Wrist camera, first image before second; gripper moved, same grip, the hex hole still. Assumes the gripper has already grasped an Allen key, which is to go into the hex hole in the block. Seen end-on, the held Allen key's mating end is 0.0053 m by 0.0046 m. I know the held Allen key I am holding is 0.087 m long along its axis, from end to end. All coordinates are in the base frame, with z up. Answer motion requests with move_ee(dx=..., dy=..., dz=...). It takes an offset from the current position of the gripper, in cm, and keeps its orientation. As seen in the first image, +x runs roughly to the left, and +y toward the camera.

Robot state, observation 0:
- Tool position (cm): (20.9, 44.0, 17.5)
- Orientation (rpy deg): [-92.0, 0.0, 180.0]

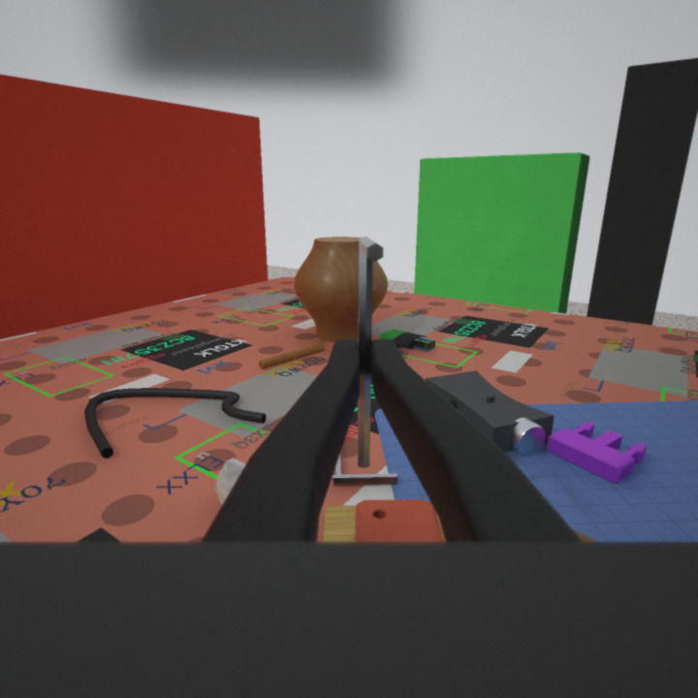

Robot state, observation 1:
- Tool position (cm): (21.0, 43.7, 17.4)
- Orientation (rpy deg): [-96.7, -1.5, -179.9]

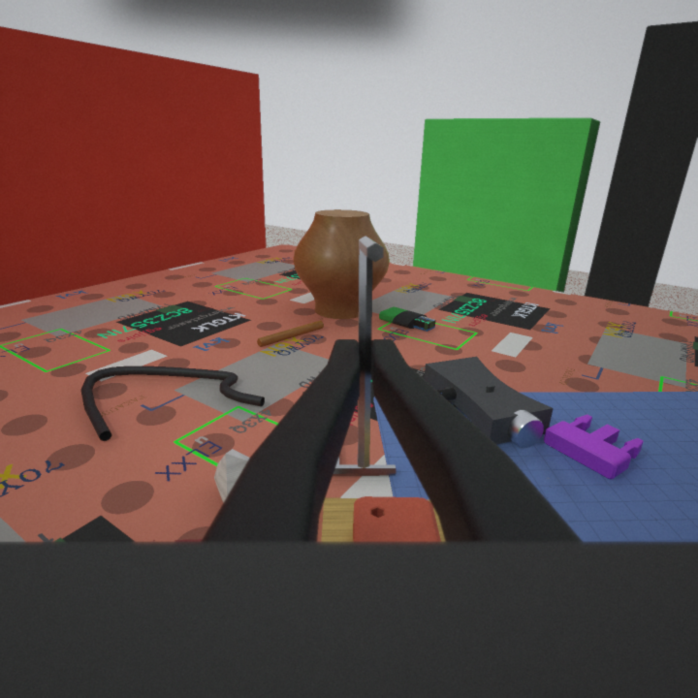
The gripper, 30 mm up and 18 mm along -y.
move_ee(dx=0.0, dy=-1.8, dz=3.0)

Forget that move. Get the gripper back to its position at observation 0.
move_ee(dx=-0.1, dy=0.3, dz=0.1)
